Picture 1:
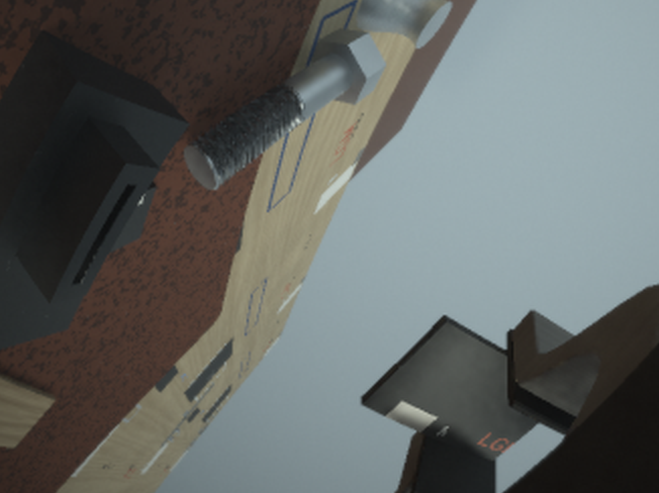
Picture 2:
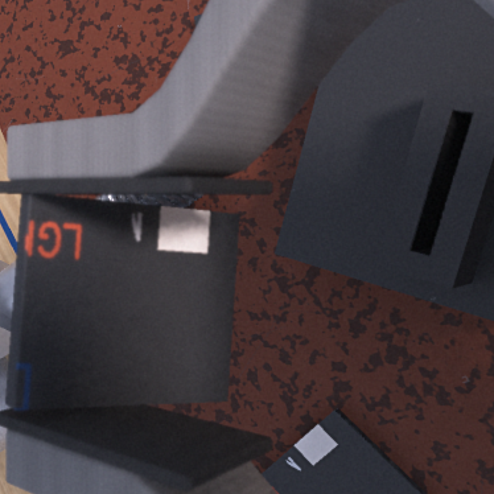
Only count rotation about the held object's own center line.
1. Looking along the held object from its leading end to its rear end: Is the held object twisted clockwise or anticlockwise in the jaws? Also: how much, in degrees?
1° anticlockwise
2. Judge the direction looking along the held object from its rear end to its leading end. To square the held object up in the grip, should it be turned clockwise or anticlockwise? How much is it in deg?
1° anticlockwise
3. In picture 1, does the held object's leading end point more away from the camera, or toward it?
Toward
